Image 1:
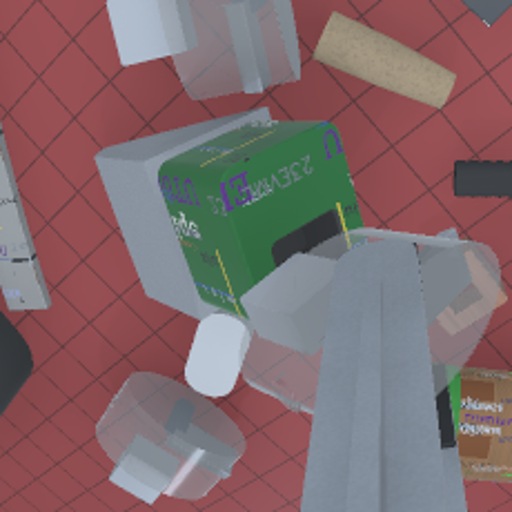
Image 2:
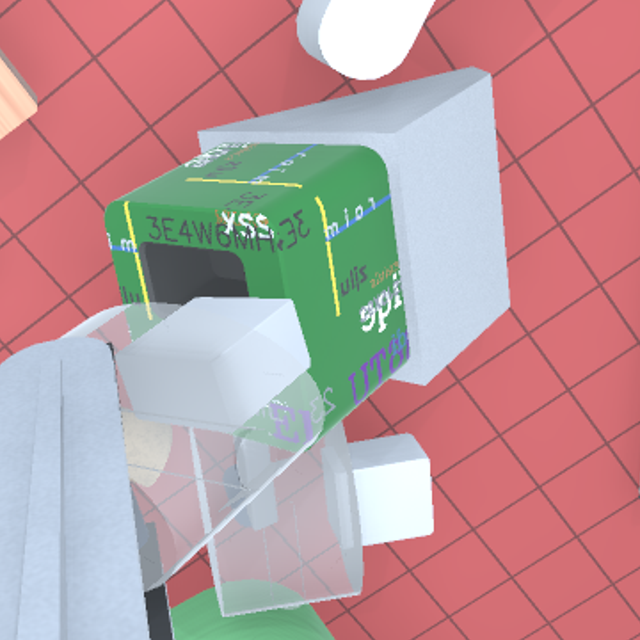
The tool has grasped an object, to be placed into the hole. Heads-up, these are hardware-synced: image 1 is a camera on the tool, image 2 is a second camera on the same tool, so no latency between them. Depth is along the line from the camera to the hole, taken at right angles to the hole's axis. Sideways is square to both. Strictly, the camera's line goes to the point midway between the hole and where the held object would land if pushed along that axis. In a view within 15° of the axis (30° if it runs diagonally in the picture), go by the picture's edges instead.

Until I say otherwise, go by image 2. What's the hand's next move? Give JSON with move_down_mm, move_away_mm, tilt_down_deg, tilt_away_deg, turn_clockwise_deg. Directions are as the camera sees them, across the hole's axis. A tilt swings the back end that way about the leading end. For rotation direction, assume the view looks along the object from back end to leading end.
{"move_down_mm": -13.1, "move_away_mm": 19.3, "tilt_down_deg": -2, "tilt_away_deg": -1, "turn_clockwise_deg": 7}

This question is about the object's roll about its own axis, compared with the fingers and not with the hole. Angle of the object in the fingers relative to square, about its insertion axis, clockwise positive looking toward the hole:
-7°

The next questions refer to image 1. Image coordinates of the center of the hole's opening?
[311, 251]

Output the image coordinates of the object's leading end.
[277, 293]

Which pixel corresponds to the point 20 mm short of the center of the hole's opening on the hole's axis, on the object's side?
[355, 261]

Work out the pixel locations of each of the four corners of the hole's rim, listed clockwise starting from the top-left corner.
[272, 246], [335, 209], [347, 255], [287, 294]

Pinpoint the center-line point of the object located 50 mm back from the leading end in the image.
[407, 329]

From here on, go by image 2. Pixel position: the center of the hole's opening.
[194, 286]

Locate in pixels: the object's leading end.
[253, 328]

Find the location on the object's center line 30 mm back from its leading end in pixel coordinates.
[147, 411]

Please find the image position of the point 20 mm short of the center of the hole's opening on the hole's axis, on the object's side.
[130, 328]

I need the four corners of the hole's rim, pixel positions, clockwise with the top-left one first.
[140, 244], [238, 256], [252, 332], [155, 314]

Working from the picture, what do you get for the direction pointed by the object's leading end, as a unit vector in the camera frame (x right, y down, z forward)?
[0.70, -0.43, 0.57]

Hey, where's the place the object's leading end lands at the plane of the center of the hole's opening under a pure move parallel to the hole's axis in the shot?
[288, 302]

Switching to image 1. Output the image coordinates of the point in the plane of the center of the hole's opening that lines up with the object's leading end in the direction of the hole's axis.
[253, 286]

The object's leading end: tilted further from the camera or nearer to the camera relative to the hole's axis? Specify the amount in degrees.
Further, 1°

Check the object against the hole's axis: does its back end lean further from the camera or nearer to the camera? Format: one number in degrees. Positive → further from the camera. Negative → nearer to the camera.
-1
